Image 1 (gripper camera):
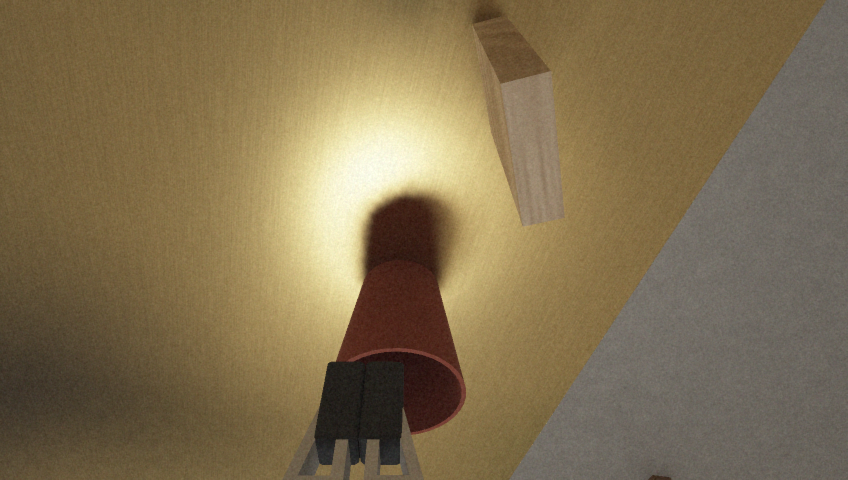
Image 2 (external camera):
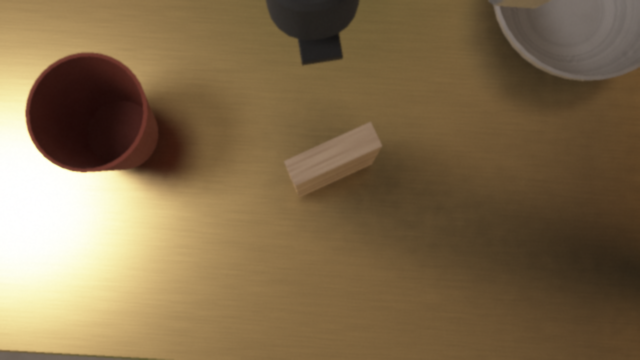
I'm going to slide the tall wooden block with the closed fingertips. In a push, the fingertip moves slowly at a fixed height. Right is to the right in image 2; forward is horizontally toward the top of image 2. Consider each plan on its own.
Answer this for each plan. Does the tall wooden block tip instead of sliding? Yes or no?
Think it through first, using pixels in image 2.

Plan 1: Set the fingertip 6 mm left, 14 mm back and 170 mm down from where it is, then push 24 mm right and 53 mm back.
Center of mass: (331, 162)
Path: (303, 104) to (333, 169)
The push is 53 mm up, and the edge of the base is 10 mm past the center of mass.
Tipping takes table friction over about 0.2, and most tables have more.
Answer: Yes

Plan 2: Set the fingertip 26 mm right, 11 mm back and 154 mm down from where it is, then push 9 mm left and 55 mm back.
Center of mass: (331, 162)
Path: (342, 96) to (331, 166)
The push is 68 mm up, and the edge of the base is 12 mm past the center of mass.
Tipping takes table friction over about 0.2, and most tables have more.
Answer: Yes
